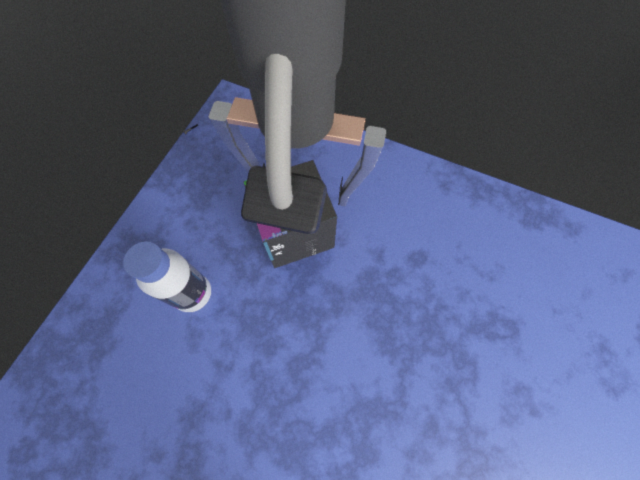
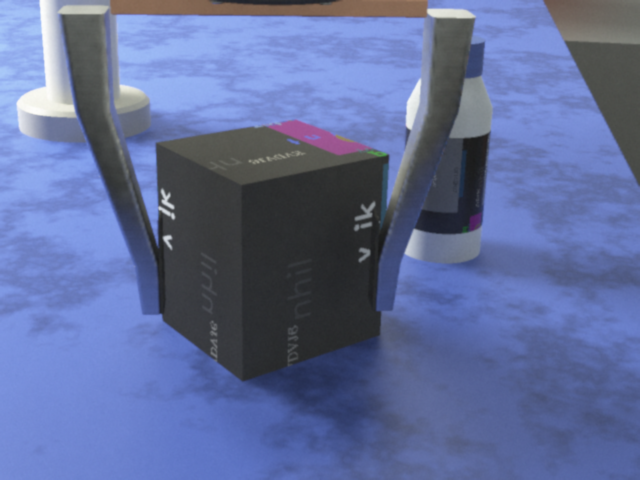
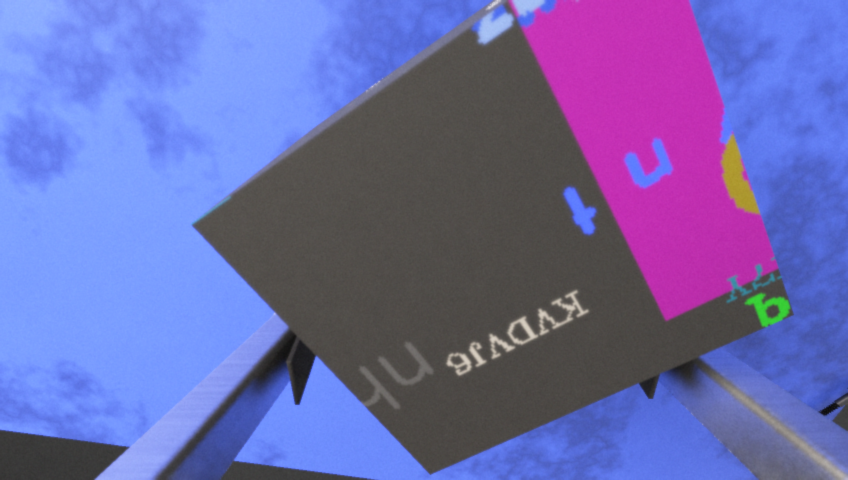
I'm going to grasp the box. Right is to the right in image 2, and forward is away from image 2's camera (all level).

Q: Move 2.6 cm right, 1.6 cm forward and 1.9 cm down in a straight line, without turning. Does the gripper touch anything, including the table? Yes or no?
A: Yes
